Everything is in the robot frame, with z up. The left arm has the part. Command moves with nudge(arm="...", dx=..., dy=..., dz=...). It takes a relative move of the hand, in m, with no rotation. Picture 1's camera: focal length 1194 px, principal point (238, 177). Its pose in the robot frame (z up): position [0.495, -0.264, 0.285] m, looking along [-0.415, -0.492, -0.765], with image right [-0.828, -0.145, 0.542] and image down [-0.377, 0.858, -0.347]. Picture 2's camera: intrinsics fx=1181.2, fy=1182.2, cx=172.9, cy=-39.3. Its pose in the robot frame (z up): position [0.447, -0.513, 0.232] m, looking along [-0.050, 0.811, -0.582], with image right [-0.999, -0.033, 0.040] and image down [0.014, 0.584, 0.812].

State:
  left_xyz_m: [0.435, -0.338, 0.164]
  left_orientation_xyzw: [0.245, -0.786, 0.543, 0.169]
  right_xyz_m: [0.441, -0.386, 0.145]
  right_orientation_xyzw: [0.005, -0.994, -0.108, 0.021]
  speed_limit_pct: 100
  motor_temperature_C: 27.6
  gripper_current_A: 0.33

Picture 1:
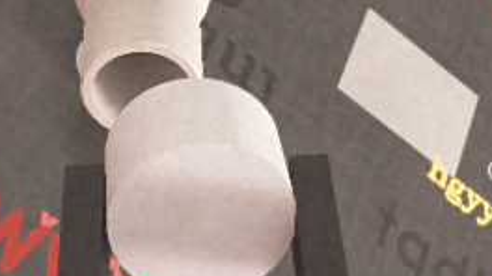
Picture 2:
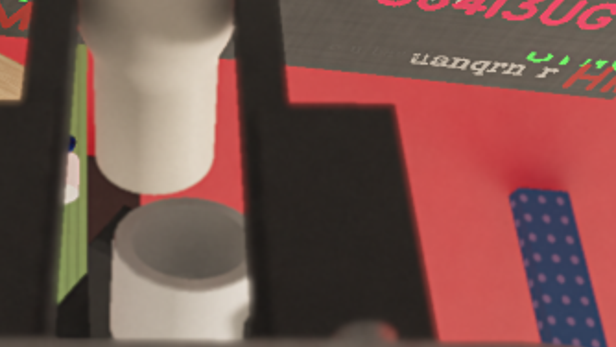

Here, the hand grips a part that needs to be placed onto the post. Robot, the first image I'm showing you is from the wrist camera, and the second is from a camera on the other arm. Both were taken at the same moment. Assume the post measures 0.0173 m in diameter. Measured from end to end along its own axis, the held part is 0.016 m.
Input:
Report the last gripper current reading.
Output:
0.33 A
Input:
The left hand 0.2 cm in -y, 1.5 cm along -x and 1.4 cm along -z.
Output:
nudge(arm="left", dx=-0.015, dy=-0.002, dz=-0.014)
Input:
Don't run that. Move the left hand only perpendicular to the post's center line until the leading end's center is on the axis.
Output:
nudge(arm="left", dx=0.005, dy=0.001, dz=-0.004)
